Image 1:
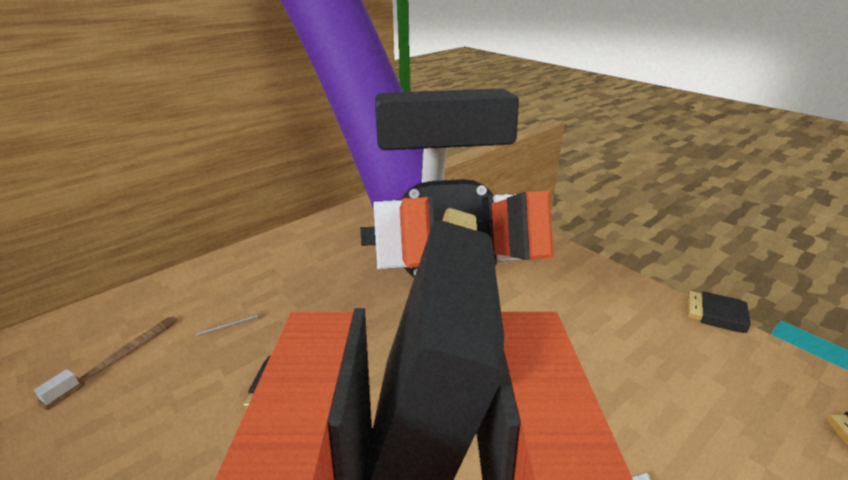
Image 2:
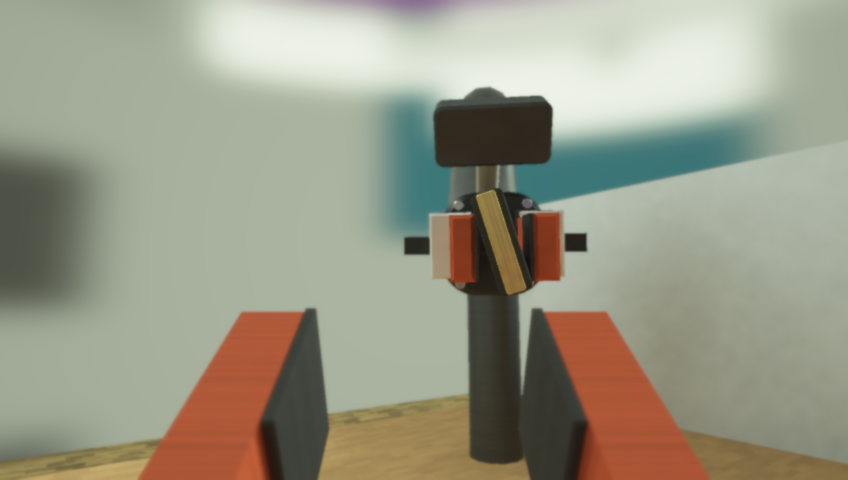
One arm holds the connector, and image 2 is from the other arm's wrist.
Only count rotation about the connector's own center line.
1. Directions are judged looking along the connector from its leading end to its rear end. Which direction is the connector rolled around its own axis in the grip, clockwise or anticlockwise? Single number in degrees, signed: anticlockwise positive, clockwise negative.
16
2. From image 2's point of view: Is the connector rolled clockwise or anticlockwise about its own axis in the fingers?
anticlockwise
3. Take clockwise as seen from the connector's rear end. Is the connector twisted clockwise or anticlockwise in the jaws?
clockwise
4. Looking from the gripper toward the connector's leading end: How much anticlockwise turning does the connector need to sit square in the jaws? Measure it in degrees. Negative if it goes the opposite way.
16
